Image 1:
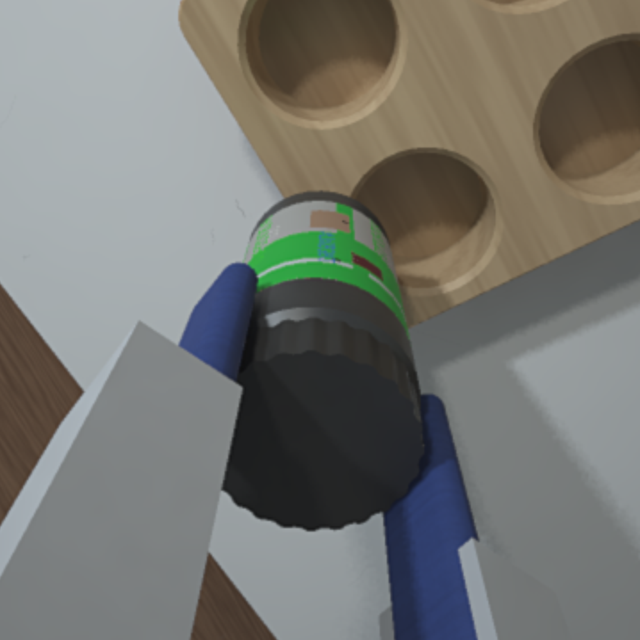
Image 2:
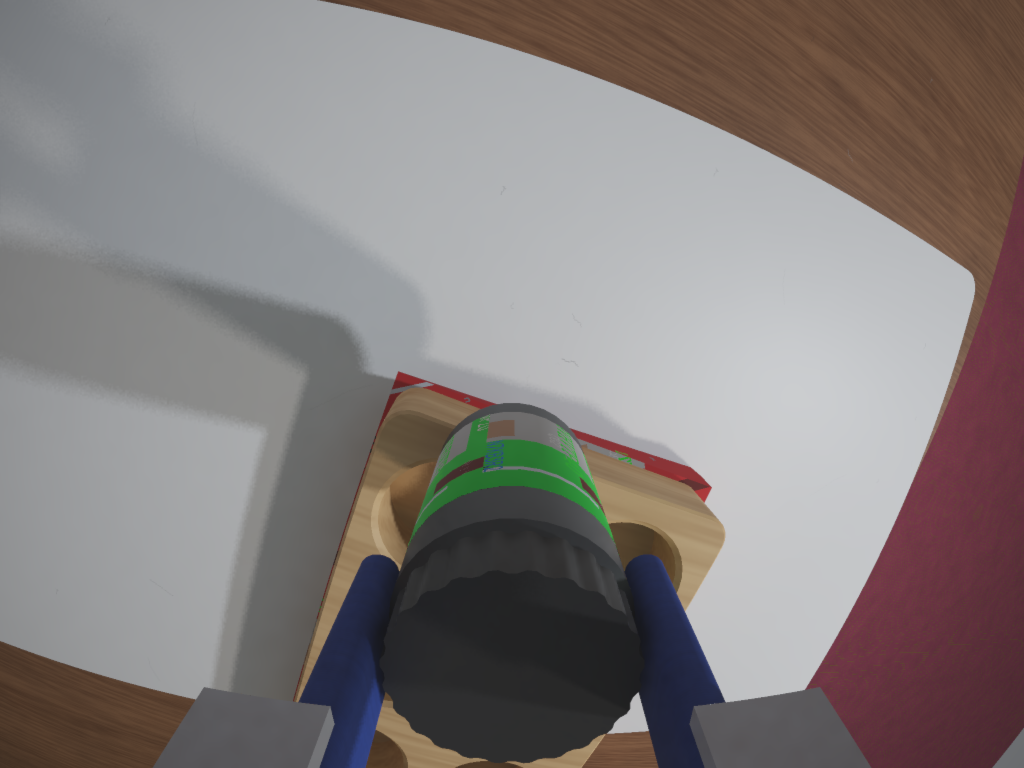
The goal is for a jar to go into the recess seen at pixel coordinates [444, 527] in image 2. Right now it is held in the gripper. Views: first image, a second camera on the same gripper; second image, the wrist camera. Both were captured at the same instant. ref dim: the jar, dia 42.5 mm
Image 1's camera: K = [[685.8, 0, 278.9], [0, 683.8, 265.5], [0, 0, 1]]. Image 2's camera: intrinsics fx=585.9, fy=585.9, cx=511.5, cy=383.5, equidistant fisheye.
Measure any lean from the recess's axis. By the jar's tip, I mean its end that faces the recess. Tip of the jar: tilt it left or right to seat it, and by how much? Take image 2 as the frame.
Left by 3.1°

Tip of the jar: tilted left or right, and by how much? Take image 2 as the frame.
Right by 3.1°

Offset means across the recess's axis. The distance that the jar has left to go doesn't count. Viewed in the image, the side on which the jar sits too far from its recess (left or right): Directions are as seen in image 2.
Right

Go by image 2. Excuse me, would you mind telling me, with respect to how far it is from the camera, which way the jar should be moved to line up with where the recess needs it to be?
Farther from the camera

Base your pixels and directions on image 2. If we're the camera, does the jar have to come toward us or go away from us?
away from us
